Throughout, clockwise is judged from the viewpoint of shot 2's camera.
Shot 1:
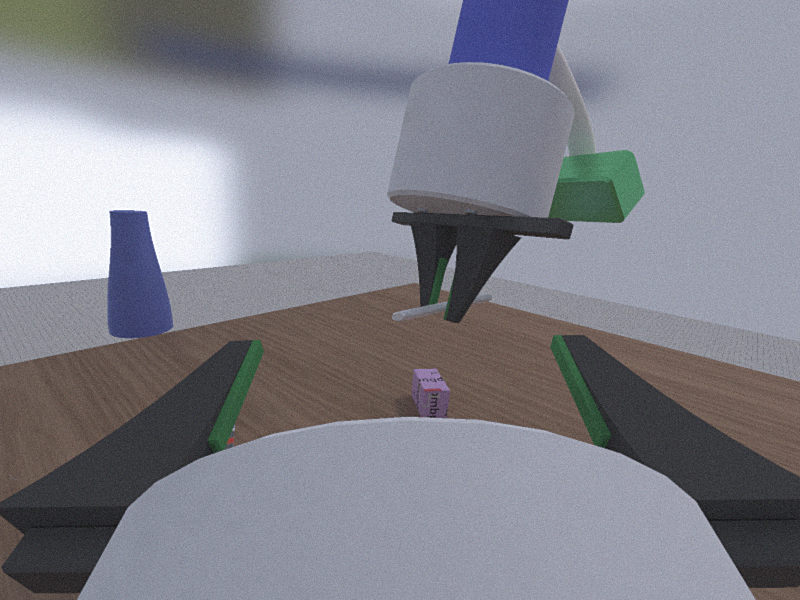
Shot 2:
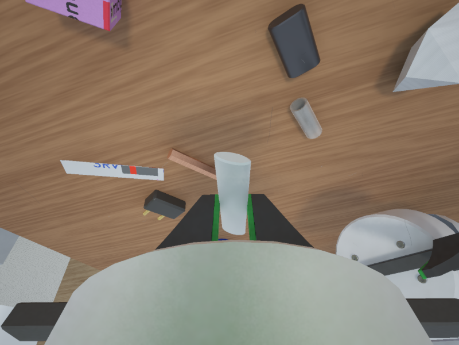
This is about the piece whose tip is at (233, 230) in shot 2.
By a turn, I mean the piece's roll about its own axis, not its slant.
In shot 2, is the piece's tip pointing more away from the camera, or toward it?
away

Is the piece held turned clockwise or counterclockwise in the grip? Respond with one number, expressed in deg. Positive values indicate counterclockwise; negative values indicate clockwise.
-17

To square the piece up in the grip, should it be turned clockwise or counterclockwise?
counterclockwise
